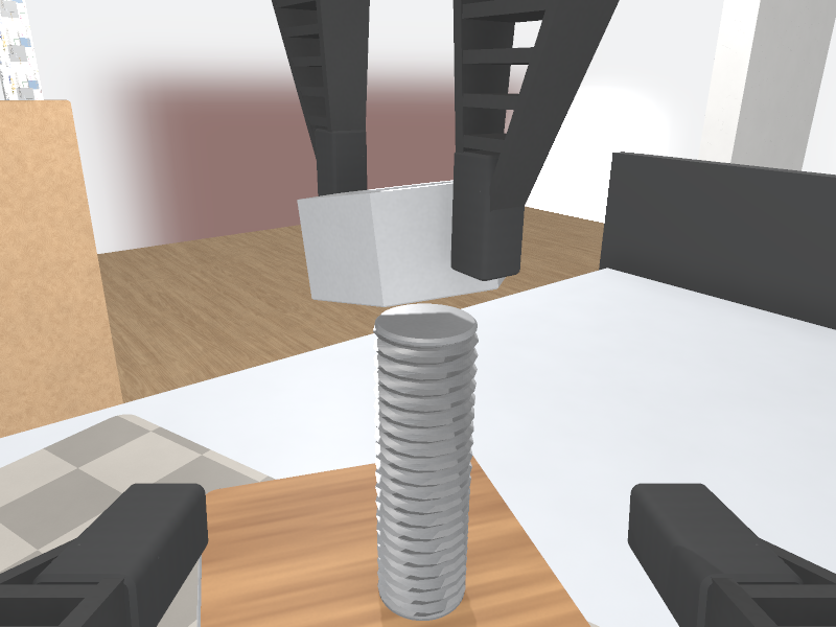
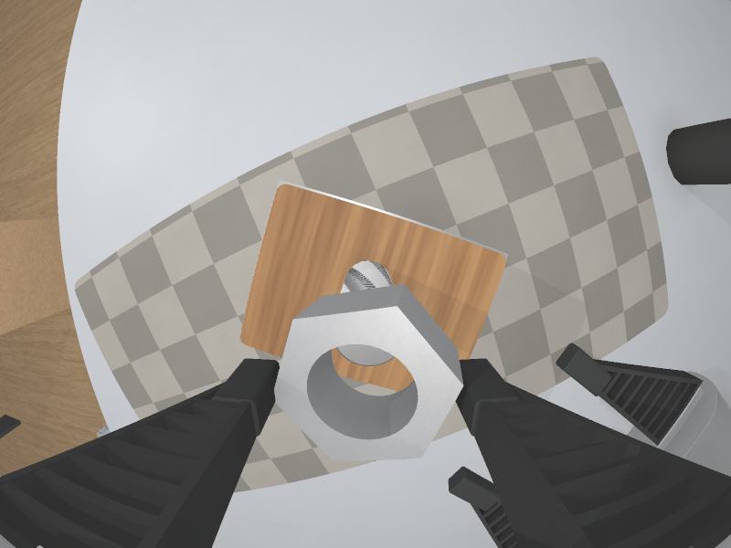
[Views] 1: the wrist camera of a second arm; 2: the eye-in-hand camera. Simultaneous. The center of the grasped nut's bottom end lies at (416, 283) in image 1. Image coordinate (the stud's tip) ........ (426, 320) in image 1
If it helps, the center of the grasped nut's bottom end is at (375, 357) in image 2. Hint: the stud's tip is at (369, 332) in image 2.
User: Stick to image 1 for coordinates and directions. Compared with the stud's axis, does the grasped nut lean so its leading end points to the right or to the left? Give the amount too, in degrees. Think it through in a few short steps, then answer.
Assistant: Leading end at (416, 283)
20 mm back along its center line: (405, 188)
If it were straight, that would be at (417, 189)
The difference has a component of 12.0 px to the left
At about 4.9 px/mm, that's 12.0 / 4.9 = 2.4 mm
Its tail end leans asin(2.4 / 20) = 7° that way, so its leading end points to the right
So: 7° right
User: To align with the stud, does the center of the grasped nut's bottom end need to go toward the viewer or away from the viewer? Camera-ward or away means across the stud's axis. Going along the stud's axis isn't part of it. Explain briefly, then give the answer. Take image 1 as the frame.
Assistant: Image 1: leading end at (416, 283), stud at (426, 320)
Image 2: leading end at (375, 357), stud at (369, 332)
Let g be the gap along the axis, d the offset away from image 1's camera, and s the offset to the right in image 1
s ≈ -2.3 mm
In image 1 it looks 7.7 mm out along the axis: 0.93 g + 0.36 d = 7.7
In image 2 it looks 1.4 mm across the axis (right is positive): -0.8 d + 0.6 s = 1.4
Solving: g = 9.6 mm, d = -3.5 mm
So: Away
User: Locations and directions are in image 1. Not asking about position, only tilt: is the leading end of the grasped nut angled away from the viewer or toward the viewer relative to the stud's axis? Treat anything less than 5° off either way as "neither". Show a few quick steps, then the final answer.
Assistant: If it were straight, the grasped nut would be seen about 72° from end-on
It's seen about 80° from end-on
Its tail end leans 80 - 72 = 8° away from the viewer, so its leading end points toward the viewer
So: Toward
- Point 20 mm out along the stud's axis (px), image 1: (427, 232)
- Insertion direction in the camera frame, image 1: [-0.01, 0.94, 0.35]
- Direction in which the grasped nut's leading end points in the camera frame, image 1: [0.11, 0.97, 0.22]
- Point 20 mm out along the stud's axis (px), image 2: (370, 360)
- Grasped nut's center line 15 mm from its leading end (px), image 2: (365, 384)
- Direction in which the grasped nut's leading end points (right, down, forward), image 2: [0.18, -0.19, 0.97]
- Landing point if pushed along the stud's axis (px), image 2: (374, 344)
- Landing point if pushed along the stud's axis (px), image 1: (415, 325)
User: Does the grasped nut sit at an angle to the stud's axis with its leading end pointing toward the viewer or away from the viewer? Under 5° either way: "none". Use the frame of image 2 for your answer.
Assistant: none
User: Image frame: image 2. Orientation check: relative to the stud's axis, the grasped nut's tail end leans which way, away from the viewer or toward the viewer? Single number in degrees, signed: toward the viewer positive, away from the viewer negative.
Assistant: -1
